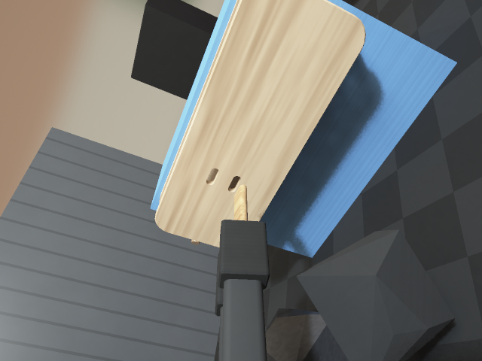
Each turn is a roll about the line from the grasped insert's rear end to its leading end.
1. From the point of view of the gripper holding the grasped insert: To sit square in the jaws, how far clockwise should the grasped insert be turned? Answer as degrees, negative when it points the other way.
-17
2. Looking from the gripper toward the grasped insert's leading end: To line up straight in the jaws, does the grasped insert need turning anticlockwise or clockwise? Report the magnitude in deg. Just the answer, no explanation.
17° anticlockwise
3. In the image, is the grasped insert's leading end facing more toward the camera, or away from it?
away
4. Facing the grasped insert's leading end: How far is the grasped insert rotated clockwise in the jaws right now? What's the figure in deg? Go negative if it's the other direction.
-17
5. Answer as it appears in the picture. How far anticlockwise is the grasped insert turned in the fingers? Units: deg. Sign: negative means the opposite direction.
-17
